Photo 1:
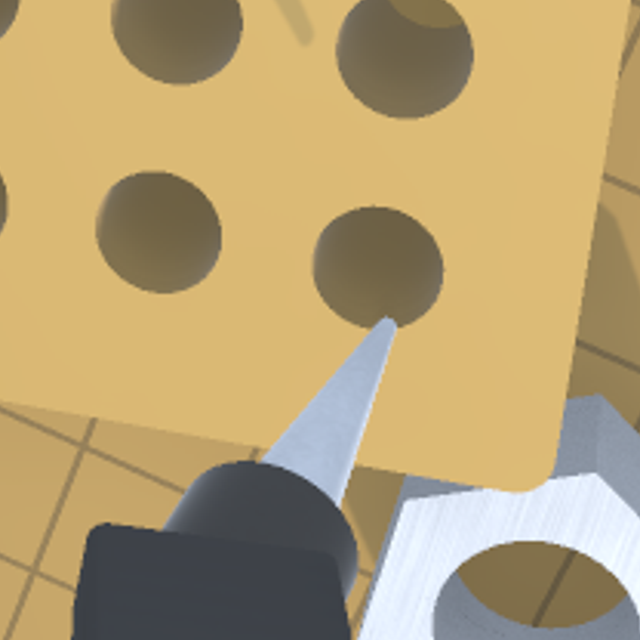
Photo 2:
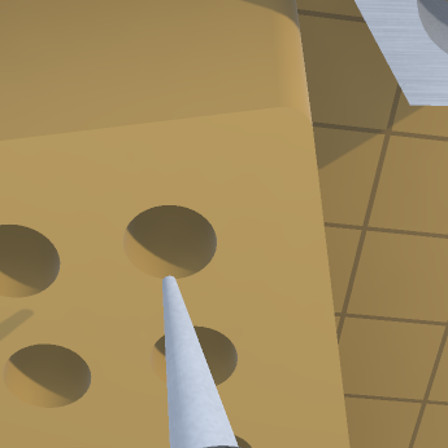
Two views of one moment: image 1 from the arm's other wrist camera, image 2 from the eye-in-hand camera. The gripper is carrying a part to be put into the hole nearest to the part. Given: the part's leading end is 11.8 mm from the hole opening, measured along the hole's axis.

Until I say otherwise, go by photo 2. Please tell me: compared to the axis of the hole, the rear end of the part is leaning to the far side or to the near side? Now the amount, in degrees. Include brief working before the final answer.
If it were straight, the part would be seen about 39° from end-on
It's seen about 46° from end-on
Its rear end leans 46 - 39 = 7° to the far side, so its leading end points to the near side
Answer: Far side, 7°
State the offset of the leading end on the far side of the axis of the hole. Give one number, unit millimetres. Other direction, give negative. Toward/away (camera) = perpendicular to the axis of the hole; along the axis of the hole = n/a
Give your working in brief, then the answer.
Photo 2: leading end at (168, 280), hole at (170, 242)
Photo 1: leading end at (387, 325), hole at (377, 268)
Let g be the gap along the axis, d the offset away from photo 2's camera, and s the offset to the right in photo 2
s ≈ 0.0 mm
In photo 2 it looks 5.1 mm out along the axis: 0.6 g + 0.8 d = 5.1
In photo 1 it looks 2.6 mm across the axis (right is positive): -1.0 d = 2.6
Solving: g = 12.0 mm, d = -2.6 mm
Answer: -2.6
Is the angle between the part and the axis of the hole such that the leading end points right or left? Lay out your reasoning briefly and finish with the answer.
Leading end at (168, 280)
20 mm back along its center line: (192, 395)
If it were straight, that would be at (165, 383)
The difference has a component of 26.9 px right
At about 8.23 px/mm, that's 26.9 / 8.23 = 3.3 mm
Its rear end leans asin(3.3 / 20) = 9° that way, so its leading end points left
Answer: Left
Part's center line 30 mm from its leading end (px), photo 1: (283, 512)
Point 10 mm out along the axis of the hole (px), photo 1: (363, 309)
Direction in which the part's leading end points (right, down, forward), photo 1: [0.35, -0.41, 0.84]
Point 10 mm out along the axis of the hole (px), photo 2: (168, 287)
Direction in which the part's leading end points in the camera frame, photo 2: [-0.21, -0.68, 0.70]
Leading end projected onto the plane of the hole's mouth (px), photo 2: (170, 228)
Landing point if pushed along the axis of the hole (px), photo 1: (402, 277)
